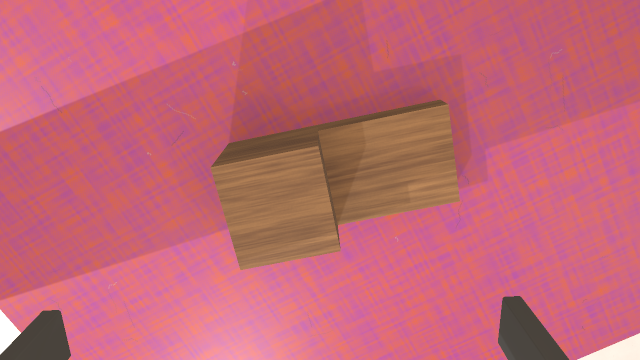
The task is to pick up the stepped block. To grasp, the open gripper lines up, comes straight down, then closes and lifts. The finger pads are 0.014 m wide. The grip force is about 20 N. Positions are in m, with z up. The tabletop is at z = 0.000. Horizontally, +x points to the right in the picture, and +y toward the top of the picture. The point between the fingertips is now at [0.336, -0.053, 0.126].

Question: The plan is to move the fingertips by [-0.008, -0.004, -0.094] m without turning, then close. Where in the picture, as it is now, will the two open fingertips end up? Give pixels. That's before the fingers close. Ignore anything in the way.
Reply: [159, 208] and [400, 201]

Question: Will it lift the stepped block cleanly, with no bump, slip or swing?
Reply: Yes.

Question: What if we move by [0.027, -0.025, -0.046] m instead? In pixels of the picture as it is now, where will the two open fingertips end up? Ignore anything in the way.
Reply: [219, 313] and [517, 304]

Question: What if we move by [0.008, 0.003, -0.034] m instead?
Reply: [146, 257] and [484, 246]

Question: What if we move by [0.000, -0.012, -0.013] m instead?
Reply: [96, 341] and [477, 329]

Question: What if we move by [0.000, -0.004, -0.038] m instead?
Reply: [127, 272] and [454, 262]

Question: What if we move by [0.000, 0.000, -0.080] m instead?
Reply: [165, 211] and [426, 203]

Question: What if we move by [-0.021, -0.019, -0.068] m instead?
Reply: [109, 267] and [376, 259]
